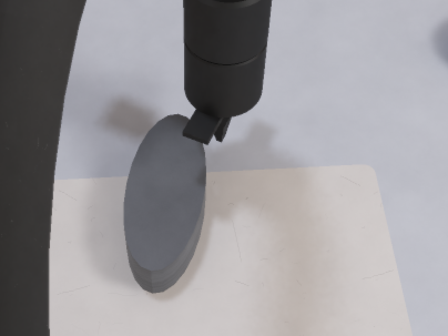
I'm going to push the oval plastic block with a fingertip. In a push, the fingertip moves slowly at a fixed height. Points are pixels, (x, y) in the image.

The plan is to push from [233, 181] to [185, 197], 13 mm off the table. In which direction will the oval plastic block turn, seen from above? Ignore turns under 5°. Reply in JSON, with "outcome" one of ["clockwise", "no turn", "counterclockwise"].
{"outcome": "no turn"}
